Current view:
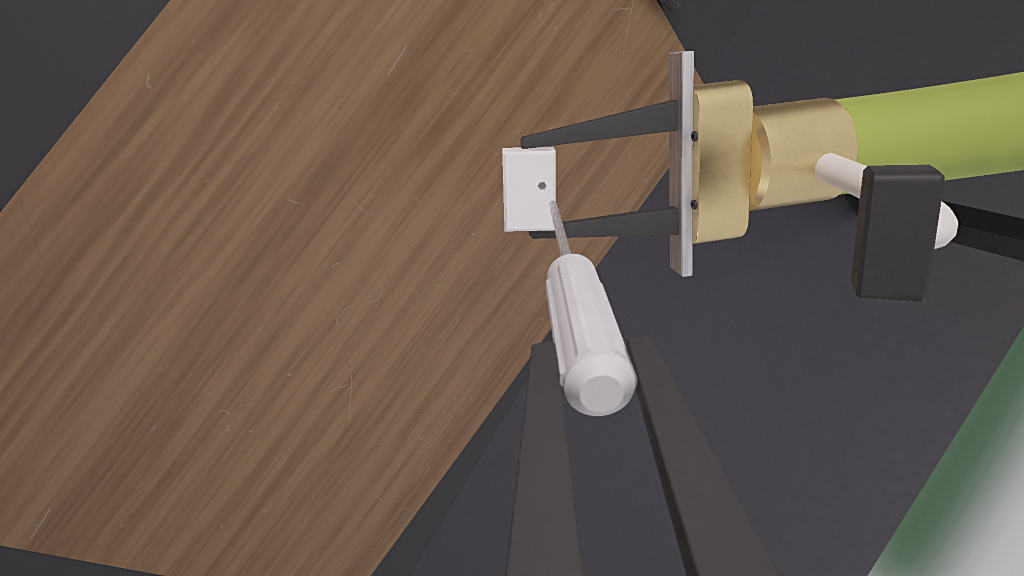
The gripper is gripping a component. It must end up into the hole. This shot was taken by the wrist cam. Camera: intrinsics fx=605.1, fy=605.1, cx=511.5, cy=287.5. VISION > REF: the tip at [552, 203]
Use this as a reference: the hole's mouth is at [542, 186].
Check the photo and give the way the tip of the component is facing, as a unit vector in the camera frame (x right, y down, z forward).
[-0.01, -0.39, 0.92]
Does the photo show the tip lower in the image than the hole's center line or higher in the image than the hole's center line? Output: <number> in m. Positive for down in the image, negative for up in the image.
0.0024
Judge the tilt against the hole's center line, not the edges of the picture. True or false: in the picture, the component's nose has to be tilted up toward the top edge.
False
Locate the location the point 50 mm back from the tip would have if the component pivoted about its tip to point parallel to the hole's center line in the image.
[561, 233]
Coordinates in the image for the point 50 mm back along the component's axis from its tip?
[562, 240]
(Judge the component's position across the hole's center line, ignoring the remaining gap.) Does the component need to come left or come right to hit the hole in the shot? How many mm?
Left, 3.4 mm
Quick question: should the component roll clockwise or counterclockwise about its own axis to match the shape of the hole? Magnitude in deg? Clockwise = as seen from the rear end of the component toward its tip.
Can't tell exactly from this view: probably between 16° clockwise and 16° counterclockwise. I'd look again from closer, or from another side.
